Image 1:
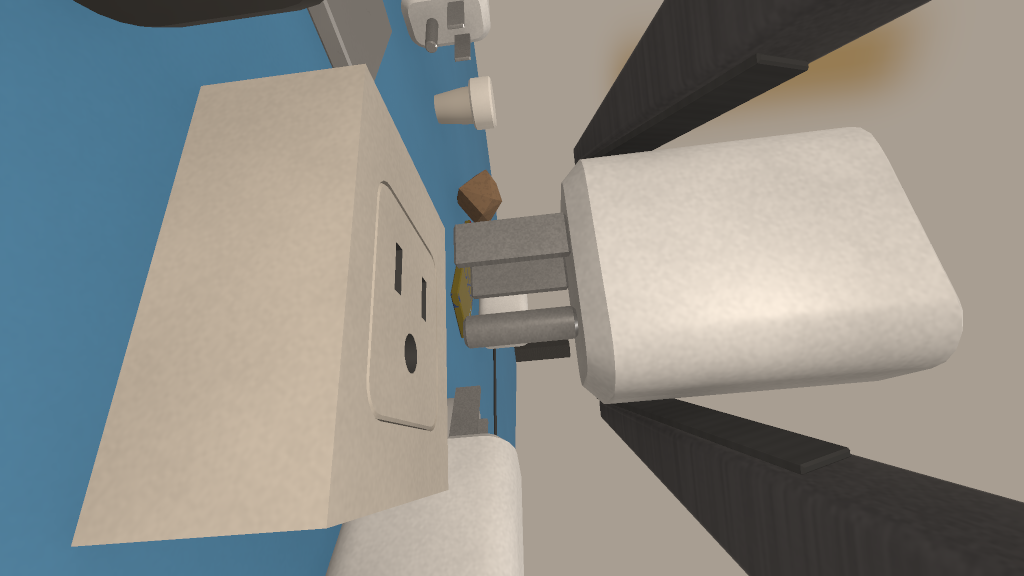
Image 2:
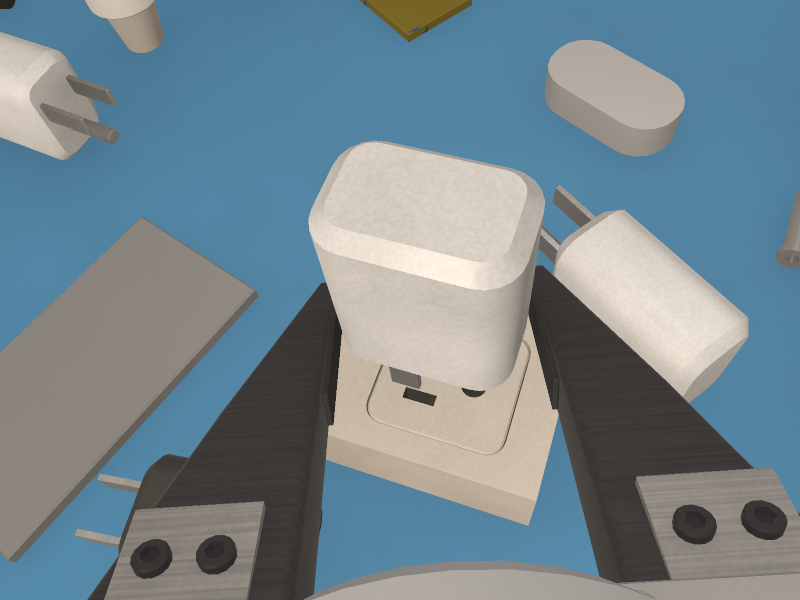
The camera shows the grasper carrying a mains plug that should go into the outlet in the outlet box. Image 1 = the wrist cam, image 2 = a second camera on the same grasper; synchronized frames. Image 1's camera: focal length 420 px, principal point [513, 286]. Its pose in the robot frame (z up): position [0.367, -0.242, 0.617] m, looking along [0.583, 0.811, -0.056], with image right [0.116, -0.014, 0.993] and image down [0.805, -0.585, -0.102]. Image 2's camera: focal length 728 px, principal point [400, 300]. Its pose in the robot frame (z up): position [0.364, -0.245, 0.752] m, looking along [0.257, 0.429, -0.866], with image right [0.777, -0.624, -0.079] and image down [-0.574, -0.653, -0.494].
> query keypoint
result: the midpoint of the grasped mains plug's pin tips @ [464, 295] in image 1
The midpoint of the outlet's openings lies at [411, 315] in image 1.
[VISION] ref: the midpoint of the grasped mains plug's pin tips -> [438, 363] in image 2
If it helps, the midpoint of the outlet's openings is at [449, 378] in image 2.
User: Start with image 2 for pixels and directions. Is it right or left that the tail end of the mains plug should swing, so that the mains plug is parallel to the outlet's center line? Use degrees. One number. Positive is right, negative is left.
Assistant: 0
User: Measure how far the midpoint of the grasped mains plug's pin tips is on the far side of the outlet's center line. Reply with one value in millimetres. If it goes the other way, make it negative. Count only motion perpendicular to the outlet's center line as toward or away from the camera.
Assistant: 0
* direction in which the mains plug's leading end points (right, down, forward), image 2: [0.08, 0.49, 0.87]
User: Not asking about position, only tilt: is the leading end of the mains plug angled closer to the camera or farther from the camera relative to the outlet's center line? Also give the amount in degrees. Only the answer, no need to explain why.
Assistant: 0°
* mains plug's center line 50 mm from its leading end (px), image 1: [803, 260]
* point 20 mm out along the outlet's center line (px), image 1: [541, 302]
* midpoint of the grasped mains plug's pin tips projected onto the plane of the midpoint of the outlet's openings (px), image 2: [439, 379]
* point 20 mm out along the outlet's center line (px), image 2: [447, 339]
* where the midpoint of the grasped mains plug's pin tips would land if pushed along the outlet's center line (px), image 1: [410, 301]
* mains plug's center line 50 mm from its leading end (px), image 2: [427, 235]
